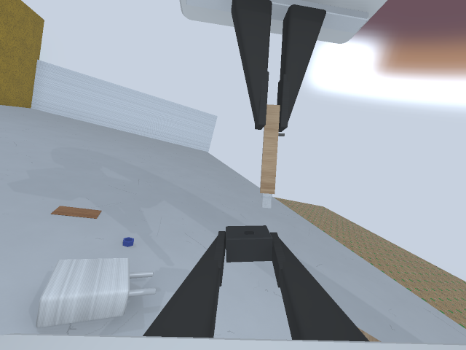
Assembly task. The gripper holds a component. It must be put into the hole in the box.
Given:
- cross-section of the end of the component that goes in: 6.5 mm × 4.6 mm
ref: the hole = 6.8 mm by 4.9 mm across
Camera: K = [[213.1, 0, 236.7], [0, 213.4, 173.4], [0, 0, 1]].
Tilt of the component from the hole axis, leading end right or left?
left
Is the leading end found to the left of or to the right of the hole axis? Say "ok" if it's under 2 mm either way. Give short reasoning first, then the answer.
Leading end at [266, 207], hole at [249, 232]
Gap along the axis ≈ 15.8 mm
Pushed straight in, it lands at [265, 229]
Its miss has a component of 16.2 px right
Scale that way ≈ 1.49 px/mm
Offset = 16.2 / 1.49 = 10.9 mm
Final answer: right
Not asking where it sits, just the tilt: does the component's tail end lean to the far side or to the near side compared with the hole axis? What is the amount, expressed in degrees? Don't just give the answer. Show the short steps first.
If it were straight, the component would be seen about 71° from end-on
It's seen about 85° from end-on
Its tail end leans 85 - 71 = 14° to the far side, so its leading end points to the near side
Final answer: far side, 14°
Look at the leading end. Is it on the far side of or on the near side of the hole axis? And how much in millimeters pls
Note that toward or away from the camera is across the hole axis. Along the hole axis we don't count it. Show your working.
Leading end at [266, 207], hole at [249, 232]
Gap along the axis ≈ 15.8 mm
Pushed straight in, it lands at [265, 229]
Its miss has a component of 4.2 px to the far side
Scale that way ≈ 0.66 px/mm
Offset = 4.2 / 0.66 = 6.4 mm
Final answer: far side, 6.4 mm
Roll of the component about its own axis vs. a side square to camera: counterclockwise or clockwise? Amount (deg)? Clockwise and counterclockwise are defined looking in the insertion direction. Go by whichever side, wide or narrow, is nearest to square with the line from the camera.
Unclear from this view: probably between 20° clockwise and 28° counterclockwise. I'd look again from closer, or from another side.
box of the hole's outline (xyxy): [243, 231, 254, 234]
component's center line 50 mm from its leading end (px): [270, 134]
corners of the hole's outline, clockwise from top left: [243, 231], [253, 231], [254, 234], [244, 234]
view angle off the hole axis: 64°
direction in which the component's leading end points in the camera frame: [-0.07, 1.00, -0.06]
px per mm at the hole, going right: 1.5
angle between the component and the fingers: 0°
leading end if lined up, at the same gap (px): [249, 210]
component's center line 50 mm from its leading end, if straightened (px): [268, 131]
